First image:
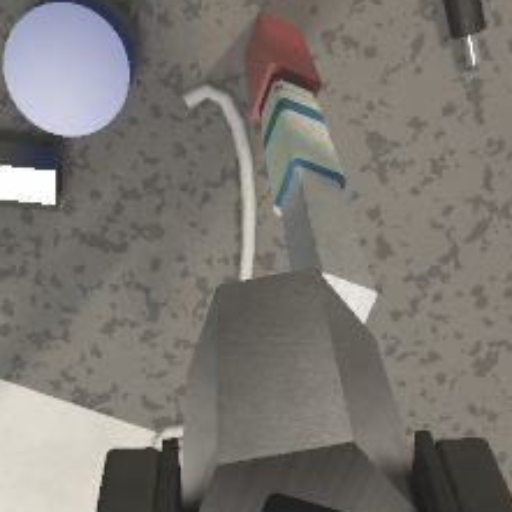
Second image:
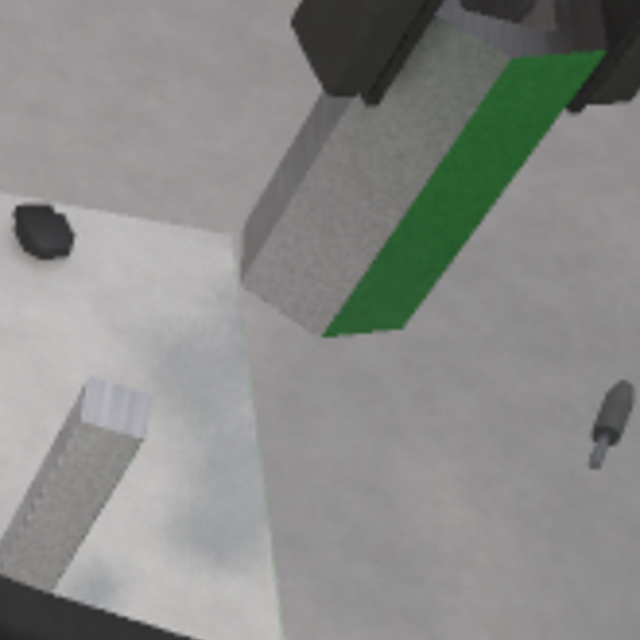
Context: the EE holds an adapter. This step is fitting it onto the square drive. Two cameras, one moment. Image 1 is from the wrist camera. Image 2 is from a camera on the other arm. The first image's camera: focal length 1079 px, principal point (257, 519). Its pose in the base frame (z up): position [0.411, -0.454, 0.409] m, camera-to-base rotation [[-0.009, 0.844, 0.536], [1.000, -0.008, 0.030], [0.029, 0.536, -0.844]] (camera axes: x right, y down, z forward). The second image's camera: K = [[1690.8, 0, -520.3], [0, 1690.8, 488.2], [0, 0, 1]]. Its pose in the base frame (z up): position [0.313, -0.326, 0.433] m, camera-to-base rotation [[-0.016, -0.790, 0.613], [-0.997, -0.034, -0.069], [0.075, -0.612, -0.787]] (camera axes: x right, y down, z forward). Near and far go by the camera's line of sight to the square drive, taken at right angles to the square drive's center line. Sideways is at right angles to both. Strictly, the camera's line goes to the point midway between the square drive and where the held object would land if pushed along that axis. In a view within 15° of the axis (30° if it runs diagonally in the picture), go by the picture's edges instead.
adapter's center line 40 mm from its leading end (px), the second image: (491, 16)

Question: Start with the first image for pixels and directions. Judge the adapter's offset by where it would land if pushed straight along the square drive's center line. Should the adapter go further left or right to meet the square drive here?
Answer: right

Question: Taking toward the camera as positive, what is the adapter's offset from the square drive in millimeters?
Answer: 10.6 mm
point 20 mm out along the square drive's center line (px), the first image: (351, 364)
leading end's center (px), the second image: (320, 278)
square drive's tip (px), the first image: (337, 310)
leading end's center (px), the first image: (280, 353)
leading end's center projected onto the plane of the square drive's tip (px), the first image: (269, 255)
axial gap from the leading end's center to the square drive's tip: 36.0 mm
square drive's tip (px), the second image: (116, 407)
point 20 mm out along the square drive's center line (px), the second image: (170, 312)
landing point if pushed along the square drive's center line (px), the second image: (203, 455)

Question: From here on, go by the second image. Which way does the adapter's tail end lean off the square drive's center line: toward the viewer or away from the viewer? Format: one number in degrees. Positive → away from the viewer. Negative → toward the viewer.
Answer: 0.0
